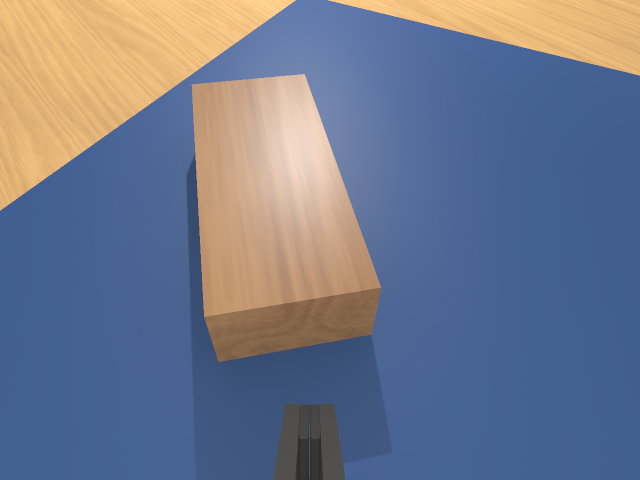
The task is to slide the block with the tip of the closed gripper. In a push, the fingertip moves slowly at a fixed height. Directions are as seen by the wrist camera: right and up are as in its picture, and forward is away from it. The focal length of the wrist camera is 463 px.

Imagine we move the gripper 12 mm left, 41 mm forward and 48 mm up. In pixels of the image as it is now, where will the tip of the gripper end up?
[279, 248]

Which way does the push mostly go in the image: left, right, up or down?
up

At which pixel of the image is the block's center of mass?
[269, 192]

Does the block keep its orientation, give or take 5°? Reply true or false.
true
